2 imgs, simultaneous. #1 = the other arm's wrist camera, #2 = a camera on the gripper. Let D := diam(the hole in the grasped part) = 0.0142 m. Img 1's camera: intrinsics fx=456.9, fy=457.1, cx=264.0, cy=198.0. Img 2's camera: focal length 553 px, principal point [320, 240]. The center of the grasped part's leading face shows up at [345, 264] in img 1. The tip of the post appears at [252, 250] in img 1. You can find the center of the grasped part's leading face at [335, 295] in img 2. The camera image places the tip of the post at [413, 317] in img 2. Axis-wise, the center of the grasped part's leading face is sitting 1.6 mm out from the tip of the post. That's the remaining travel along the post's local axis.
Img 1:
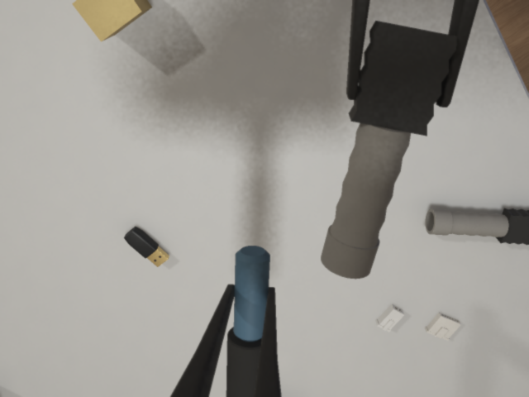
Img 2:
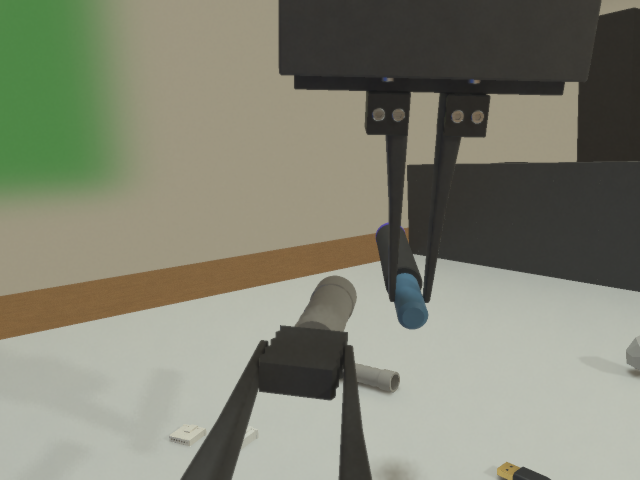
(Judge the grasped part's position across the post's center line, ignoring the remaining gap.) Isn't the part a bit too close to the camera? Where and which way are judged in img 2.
Yes

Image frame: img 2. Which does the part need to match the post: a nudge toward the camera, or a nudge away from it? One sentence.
It needs a nudge away from the camera.

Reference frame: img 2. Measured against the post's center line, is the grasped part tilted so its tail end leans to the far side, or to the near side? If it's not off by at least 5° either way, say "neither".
Near side

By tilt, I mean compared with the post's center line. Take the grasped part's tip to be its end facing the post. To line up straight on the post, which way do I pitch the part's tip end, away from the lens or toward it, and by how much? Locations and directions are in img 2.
Toward the lens, 7.0°
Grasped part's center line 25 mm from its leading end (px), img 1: [363, 203]
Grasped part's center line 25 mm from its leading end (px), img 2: [326, 315]

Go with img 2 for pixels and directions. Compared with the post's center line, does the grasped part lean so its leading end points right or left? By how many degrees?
7.0° right
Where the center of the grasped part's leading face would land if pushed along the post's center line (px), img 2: [335, 294]
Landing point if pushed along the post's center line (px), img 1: [344, 268]
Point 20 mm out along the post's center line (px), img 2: [419, 339]
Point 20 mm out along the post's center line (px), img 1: [254, 202]

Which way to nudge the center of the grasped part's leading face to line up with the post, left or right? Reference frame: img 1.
Left

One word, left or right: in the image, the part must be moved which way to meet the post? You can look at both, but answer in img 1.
left
